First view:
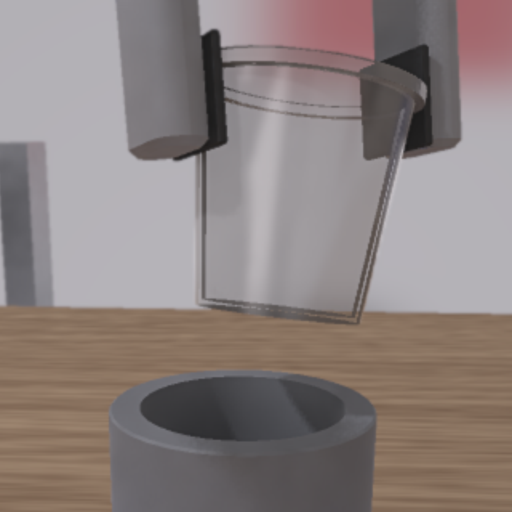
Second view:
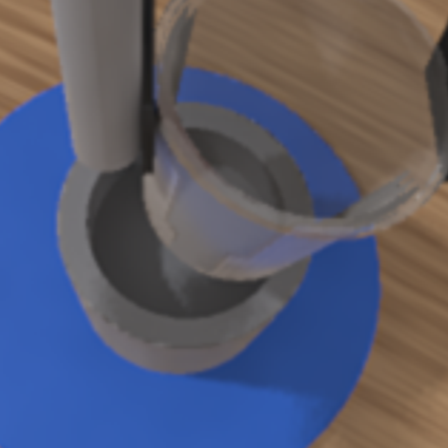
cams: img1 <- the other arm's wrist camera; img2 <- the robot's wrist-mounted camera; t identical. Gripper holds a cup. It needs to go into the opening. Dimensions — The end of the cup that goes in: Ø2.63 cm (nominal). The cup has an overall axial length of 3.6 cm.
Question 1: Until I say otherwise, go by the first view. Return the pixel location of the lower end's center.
(277,314)
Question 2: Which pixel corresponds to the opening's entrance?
(243,405)
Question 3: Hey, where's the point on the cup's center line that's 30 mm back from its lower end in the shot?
(301,119)
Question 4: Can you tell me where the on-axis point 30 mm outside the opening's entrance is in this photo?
(245,213)
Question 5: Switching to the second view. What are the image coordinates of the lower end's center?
(231,195)
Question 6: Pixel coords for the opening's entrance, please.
(186,220)
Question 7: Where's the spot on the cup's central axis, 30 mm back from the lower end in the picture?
(297,104)
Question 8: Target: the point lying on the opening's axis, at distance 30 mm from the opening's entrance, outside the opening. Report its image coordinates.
(196,162)
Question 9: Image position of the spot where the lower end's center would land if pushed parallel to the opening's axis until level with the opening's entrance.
(224,219)
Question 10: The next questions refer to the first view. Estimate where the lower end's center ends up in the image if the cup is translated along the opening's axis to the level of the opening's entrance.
(275,399)
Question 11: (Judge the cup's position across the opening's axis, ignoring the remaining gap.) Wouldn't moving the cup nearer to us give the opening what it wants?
Yes
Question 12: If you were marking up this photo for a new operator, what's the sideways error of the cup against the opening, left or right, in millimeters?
Right, 5.2 mm
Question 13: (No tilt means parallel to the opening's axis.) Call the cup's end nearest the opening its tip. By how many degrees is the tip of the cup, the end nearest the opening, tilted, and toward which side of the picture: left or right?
6° to the left
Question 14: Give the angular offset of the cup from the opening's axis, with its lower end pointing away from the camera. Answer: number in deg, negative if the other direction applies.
-9
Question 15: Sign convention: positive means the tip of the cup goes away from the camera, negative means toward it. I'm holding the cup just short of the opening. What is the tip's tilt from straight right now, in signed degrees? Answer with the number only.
-9
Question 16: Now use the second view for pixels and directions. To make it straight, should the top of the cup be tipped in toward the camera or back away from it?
It should be tipped 8 degrees in toward the camera.
